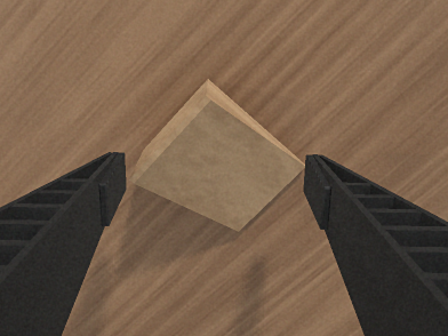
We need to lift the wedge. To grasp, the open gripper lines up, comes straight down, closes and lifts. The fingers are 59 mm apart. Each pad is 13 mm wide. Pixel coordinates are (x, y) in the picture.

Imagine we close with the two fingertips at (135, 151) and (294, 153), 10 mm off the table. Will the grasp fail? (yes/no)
yes
